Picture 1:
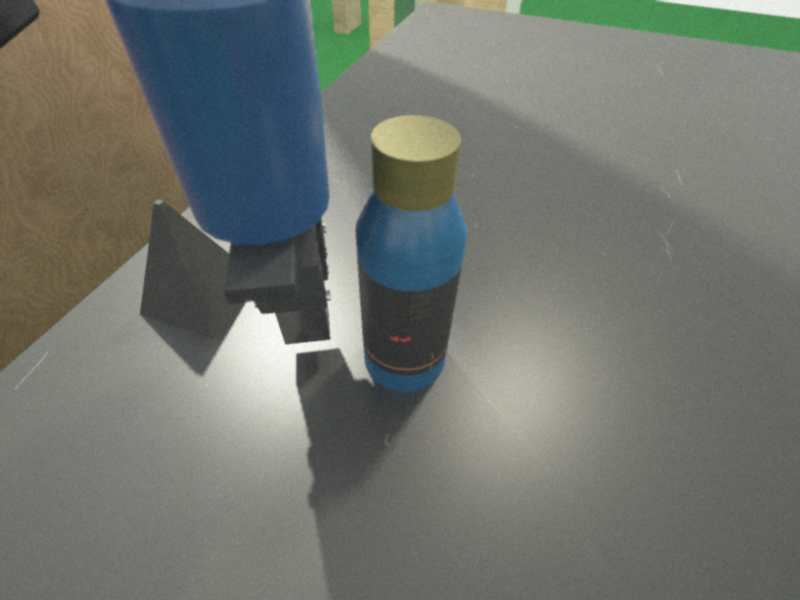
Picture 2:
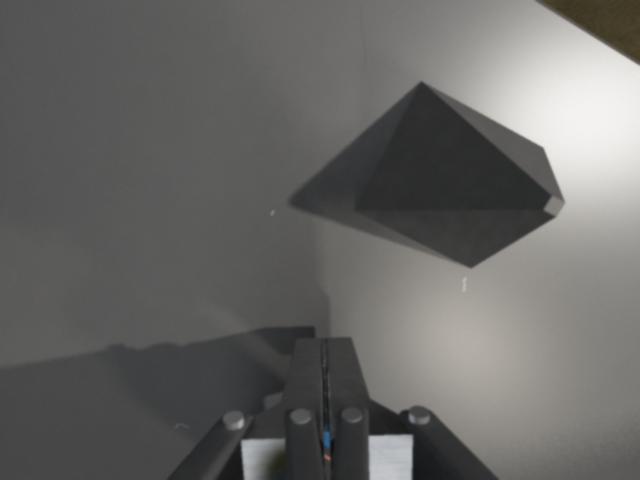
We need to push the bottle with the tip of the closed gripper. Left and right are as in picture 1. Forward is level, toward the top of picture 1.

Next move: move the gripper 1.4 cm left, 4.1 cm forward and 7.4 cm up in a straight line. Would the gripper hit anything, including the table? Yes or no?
No
